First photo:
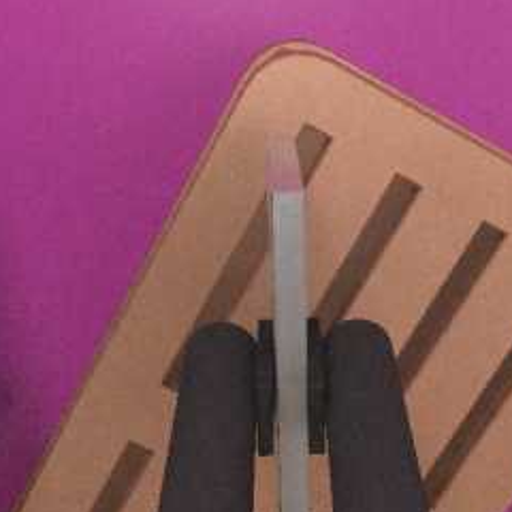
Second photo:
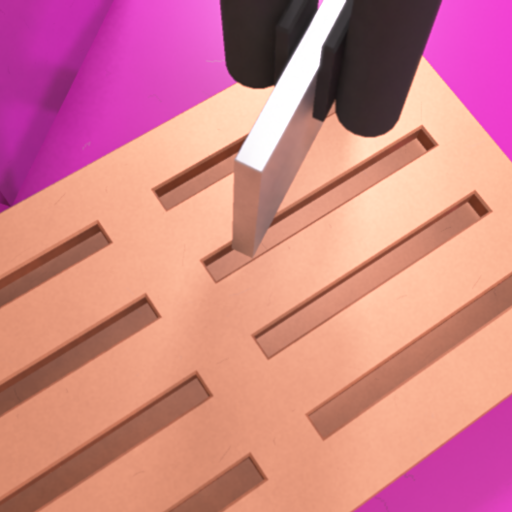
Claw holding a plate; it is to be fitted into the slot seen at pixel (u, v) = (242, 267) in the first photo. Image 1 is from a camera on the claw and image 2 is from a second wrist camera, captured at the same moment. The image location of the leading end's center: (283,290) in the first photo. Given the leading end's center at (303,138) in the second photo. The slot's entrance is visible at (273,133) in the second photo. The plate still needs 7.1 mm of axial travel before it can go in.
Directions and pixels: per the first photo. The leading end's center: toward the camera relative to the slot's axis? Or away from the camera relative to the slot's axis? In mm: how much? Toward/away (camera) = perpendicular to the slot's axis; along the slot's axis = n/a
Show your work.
The first photo: leading end at (283,290), slot at (242,267)
The second photo: leading end at (303,138), slot at (273,133)
Let g be the gap along the axis, d the offset away from the first photo's camera, and s the offset to the right in the first photo
s ≈ 7.2 mm
In the first photo it looks 3.9 mm out along the axis: 0.33 g + 0.94 d - 0.05 s = 3.9
In the second photo it looks -0.2 mm out along the axis: 0.49 g - 0.83 d - 0.28 s = -0.2
Solving: g = 7.1 mm, d = 2.0 mm
So: 2.0 mm away
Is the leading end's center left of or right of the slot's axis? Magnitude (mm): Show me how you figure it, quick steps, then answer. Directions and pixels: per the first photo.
Leading end at (283,290), slot at (242,267)
Gap along the axis ≈ 7.1 mm
Pushed straight in, it lands at (281,276)
Its miss has a component of 38.9 px right
Scale that way ≈ 5.44 px/mm
Offset = 38.9 / 5.44 = 7.2 mm
So: 7.2 mm right
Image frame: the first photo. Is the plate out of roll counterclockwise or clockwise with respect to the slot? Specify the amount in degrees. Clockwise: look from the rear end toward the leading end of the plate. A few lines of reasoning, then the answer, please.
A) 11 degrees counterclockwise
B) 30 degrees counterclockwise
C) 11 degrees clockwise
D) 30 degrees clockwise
Across its leading end, its midline runs from (270,290) to (295,290)
Matched to the slot, that would run from (272,284) to (294,296)
So it's rolled about 30° counterclockwise
So: B
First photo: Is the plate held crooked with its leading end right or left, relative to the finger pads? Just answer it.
Left
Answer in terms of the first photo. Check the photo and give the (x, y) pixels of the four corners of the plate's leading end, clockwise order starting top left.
(265,133), (292,133), (298,430), (274,431)
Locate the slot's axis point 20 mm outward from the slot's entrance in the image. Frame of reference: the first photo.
(242,307)
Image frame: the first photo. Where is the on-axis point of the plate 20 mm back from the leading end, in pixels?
(287,334)
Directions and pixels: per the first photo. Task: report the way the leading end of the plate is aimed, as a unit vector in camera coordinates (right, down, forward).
[-0.06, -0.36, 0.93]
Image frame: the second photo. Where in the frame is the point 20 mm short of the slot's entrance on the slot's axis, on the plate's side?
(280,81)
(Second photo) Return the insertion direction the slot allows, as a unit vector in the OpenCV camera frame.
[-0.06, 0.31, 0.95]
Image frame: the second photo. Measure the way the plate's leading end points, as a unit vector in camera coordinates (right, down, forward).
[-0.06, 0.31, 0.95]
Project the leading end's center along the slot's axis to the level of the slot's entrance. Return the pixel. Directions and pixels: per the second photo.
(299,154)
